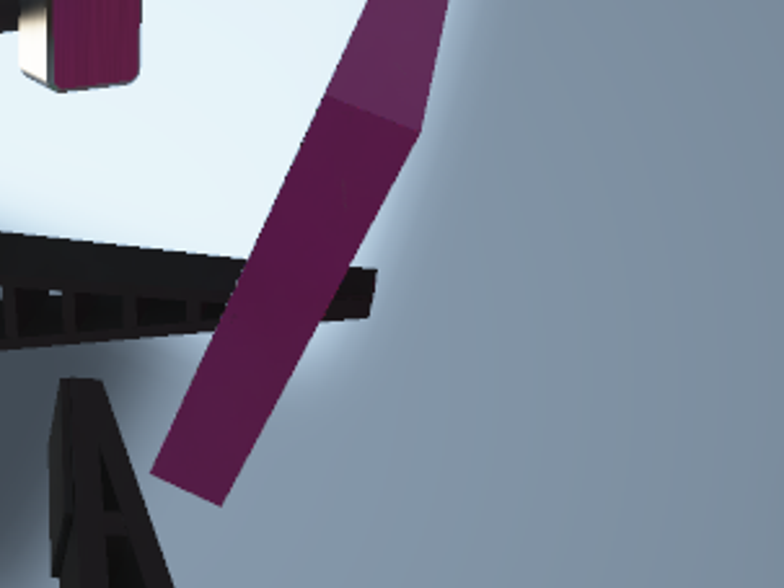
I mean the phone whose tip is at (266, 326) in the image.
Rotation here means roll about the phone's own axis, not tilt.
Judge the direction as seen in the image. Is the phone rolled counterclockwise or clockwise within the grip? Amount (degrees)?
Clockwise, 20.2°
